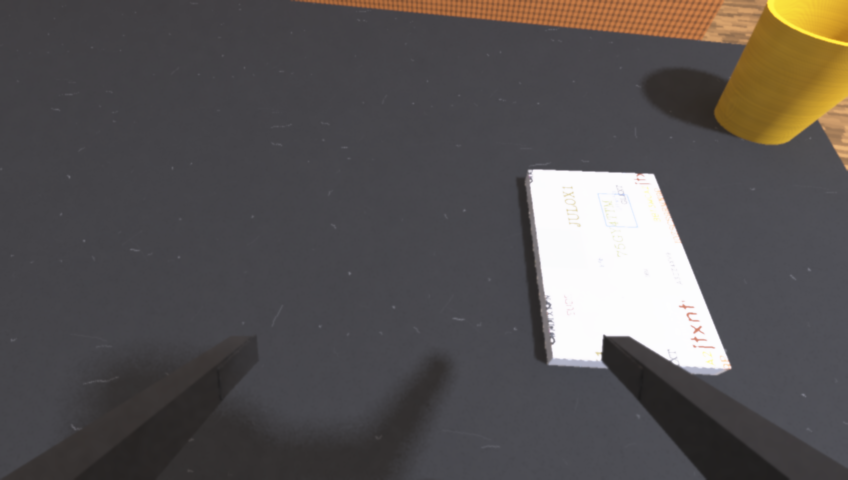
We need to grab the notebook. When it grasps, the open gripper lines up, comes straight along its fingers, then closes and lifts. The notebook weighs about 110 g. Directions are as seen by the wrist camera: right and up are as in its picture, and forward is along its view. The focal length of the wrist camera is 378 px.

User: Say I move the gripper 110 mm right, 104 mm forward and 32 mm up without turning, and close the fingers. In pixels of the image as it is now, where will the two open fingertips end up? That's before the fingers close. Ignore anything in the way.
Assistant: (519, 244) and (704, 243)

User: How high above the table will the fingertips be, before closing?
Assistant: 21 mm

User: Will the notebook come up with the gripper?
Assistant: No

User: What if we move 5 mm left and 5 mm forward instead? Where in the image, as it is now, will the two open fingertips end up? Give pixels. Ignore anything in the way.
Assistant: (249, 343) and (578, 342)

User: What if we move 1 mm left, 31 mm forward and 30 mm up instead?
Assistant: (290, 250) and (562, 249)

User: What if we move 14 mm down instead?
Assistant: (257, 392) and (600, 392)
